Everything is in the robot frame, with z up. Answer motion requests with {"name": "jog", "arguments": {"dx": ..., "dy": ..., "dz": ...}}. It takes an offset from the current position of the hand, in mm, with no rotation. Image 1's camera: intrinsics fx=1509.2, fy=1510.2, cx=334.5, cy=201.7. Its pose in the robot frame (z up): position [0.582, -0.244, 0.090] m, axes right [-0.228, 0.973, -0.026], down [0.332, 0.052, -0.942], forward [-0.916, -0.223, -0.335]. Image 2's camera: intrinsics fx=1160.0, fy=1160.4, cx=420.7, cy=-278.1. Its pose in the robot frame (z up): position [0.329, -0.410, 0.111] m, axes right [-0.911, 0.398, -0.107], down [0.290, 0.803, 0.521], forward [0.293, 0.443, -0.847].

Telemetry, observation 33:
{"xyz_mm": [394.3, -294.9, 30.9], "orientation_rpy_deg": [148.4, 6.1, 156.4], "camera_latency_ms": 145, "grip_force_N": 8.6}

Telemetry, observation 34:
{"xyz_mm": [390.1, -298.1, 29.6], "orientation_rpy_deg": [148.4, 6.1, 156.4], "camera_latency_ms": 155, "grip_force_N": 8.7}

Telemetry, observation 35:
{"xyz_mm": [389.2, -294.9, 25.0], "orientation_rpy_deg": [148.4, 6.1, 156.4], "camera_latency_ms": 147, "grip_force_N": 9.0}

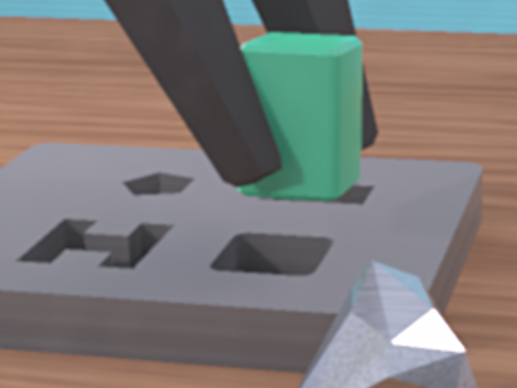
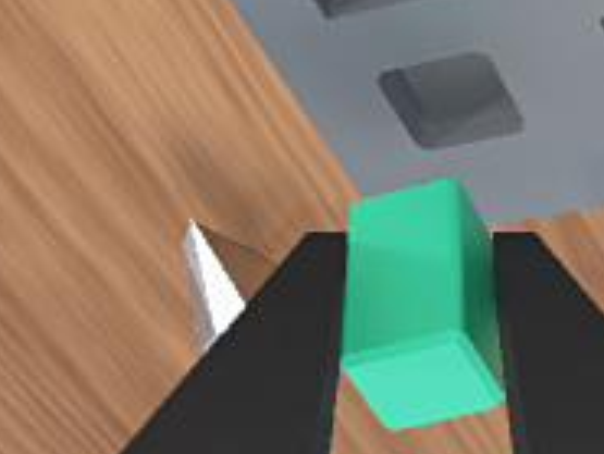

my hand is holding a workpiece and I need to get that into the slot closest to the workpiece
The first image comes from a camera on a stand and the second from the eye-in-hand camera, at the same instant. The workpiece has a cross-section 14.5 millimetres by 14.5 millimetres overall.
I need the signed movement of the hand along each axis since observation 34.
[-0.9, 3.2, -4.6]

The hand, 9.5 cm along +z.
{"name": "jog", "arguments": {"dx": 0.0, "dy": 0.0, "dz": 95.0}}

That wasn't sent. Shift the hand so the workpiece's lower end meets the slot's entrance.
{"name": "jog", "arguments": {"dx": -5.3, "dy": -5.9, "dz": -12.1}}
